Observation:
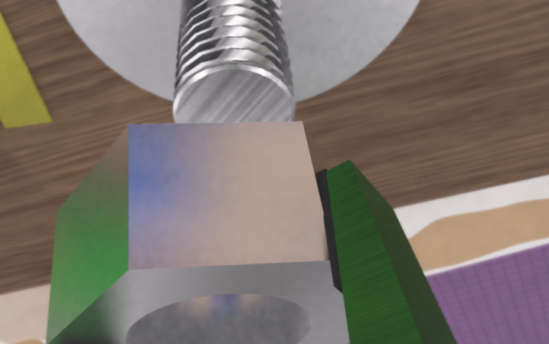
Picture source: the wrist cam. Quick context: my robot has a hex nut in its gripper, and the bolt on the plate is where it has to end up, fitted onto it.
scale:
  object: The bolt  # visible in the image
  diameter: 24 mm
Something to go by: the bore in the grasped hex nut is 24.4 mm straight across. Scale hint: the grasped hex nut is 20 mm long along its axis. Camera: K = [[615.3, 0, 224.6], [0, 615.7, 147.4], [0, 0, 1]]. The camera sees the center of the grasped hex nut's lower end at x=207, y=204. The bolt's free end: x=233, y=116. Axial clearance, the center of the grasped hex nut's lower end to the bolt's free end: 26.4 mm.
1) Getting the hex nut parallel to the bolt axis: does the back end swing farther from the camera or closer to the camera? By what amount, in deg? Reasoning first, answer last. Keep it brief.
Leading end at x=207, y=204
20 mm back along its center line: x=219, y=332
If it were straight, that would be at x=205, y=322
The difference has a component of 11.9 px farther from the camera
At about 4.09 px/mm, that's 11.9 / 4.09 = 2.9 mm
Its back end leans asin(2.9 / 20) = 8° that way, so its leading end points closer to the camera
Answer: Closer, 8°
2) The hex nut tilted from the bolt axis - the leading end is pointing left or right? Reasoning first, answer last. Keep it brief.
Leading end at x=207, y=204
20 mm back along its center line: x=219, y=332
If it were straight, that would be at x=205, y=322
The difference has a component of 14.0 px right
At about 7.71 px/mm, that's 14.0 / 7.71 = 1.8 mm
Its back end leans asin(1.8 / 20) = 5° that way, so its leading end points left
Answer: Left
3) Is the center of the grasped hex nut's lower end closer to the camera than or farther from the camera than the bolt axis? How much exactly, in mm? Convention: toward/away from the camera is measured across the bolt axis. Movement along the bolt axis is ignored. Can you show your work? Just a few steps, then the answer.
Leading end at x=207, y=204, bolt at x=233, y=116
Gap along the axis ≈ 26.4 mm
Pushed straight on, it lands at x=209, y=96
Its miss has a component of 20.1 px closer to the camera
Scale that way ≈ 4.18 px/mm
Offset = 20.1 / 4.18 = 4.8 mm
Answer: Closer, 4.8 mm
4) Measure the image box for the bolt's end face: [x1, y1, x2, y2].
[176, 69, 291, 157]
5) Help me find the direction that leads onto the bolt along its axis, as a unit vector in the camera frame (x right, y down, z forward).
[-0.01, -0.68, 0.73]
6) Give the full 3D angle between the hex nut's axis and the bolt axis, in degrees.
10°
